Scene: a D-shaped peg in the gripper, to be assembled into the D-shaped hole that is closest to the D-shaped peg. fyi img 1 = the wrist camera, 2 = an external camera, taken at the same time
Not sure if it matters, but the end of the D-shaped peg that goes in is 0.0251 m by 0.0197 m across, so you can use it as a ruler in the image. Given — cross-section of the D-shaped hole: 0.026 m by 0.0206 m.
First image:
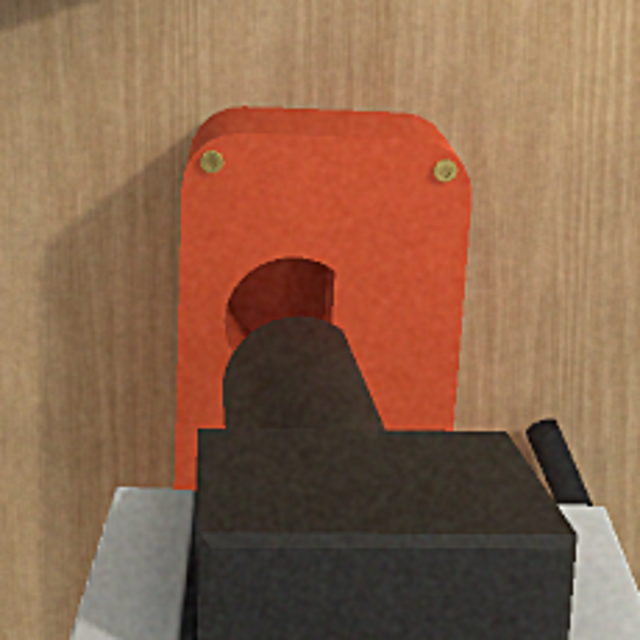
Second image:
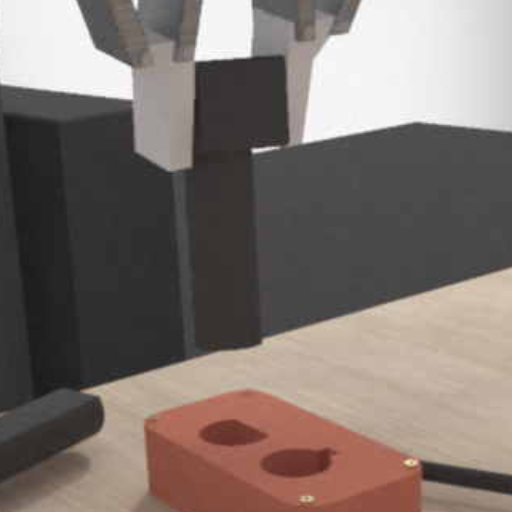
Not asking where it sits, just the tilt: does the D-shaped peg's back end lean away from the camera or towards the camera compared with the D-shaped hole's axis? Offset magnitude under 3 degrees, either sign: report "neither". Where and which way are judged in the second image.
Away
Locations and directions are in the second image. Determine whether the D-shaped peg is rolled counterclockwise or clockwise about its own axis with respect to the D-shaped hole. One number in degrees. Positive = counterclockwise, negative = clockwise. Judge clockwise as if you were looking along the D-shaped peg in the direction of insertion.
0.0
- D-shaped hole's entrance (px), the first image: (292, 322)
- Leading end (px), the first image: (297, 389)
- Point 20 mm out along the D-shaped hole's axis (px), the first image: (295, 360)
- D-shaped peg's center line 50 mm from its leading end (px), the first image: (329, 509)
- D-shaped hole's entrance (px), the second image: (234, 432)
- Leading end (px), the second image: (229, 342)
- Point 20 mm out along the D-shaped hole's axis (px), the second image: (231, 380)
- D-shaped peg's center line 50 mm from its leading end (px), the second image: (221, 201)
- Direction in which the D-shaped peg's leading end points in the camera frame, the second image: [0.07, 0.97, 0.23]
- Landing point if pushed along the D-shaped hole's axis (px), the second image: (234, 431)
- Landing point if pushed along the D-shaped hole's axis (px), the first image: (292, 321)
